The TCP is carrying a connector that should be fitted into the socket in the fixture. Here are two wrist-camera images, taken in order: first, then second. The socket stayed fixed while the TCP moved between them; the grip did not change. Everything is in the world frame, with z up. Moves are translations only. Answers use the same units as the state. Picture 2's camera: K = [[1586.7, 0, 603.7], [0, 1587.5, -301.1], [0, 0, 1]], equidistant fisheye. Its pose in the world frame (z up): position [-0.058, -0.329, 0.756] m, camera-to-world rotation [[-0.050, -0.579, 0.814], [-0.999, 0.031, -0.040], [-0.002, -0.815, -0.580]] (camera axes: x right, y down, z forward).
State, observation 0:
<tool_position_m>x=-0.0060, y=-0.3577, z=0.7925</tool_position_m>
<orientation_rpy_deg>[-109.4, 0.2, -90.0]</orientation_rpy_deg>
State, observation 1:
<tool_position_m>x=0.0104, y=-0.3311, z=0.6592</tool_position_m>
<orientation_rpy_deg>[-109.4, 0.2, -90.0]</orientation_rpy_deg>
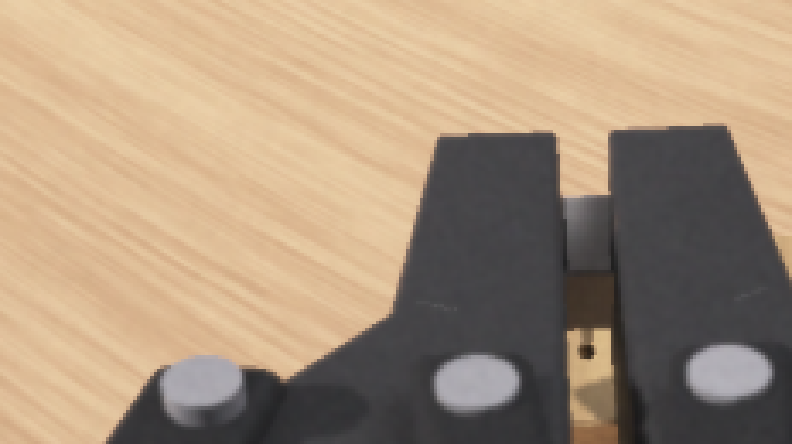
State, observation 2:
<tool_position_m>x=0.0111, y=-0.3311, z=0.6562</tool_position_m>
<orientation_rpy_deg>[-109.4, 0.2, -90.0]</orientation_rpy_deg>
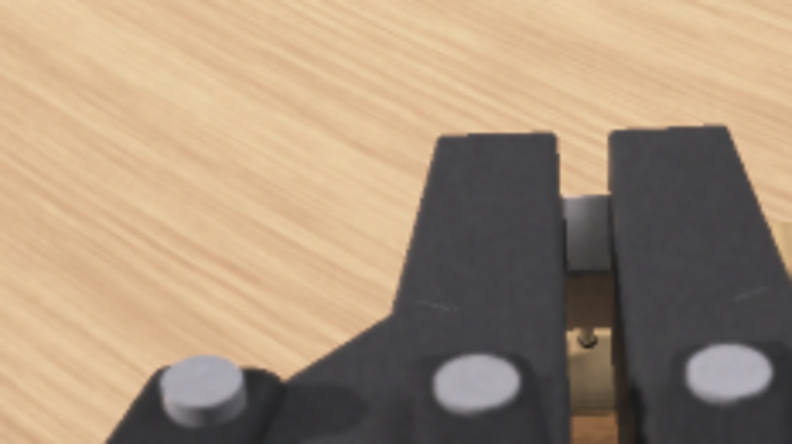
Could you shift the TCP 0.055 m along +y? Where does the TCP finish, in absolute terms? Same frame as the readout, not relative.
x=0.0111, y=-0.2761, z=0.6562
